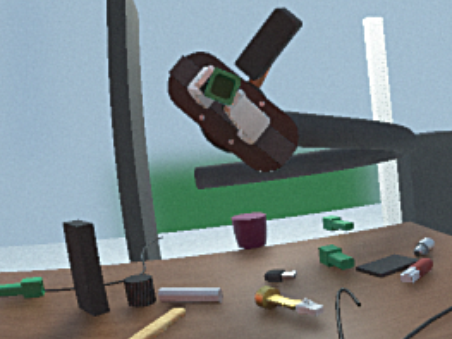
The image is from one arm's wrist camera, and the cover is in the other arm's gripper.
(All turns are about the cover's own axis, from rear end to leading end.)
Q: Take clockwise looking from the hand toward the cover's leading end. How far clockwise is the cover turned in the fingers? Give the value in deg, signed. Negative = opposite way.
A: 18
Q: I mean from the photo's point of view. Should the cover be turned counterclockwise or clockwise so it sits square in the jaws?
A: clockwise
